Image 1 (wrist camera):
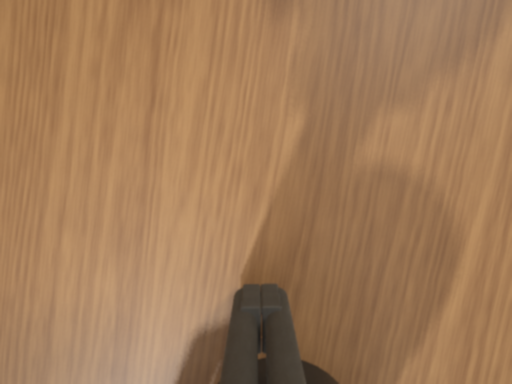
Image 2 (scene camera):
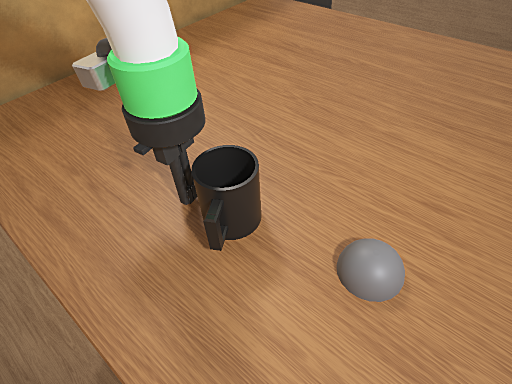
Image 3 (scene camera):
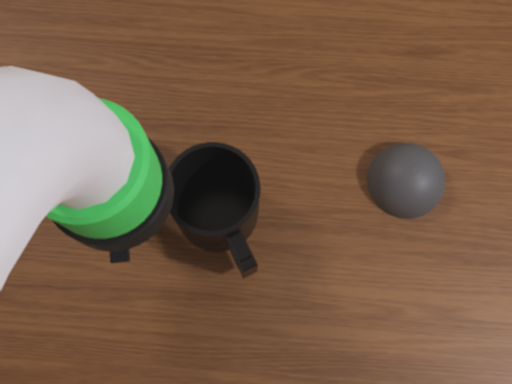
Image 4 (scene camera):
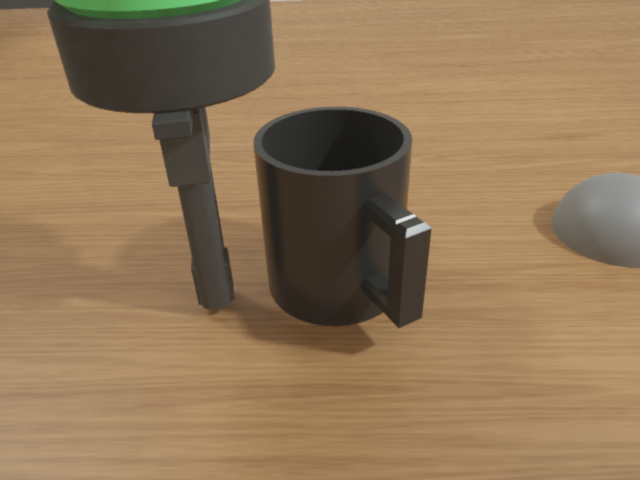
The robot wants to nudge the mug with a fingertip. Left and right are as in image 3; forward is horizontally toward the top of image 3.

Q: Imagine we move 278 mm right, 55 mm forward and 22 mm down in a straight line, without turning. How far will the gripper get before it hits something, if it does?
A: About 19 mm
